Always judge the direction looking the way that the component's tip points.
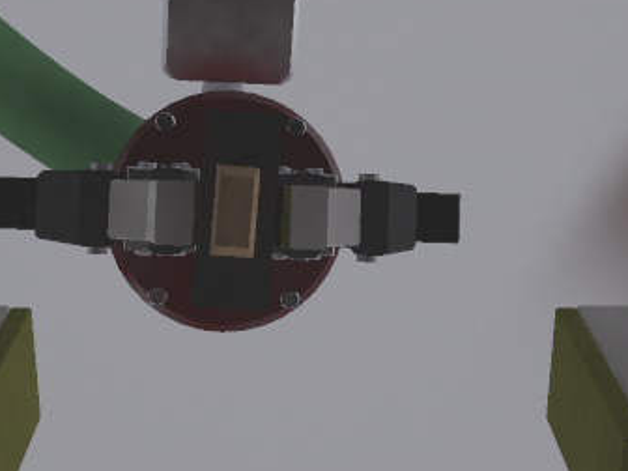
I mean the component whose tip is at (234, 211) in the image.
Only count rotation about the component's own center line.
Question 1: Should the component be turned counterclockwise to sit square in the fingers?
No
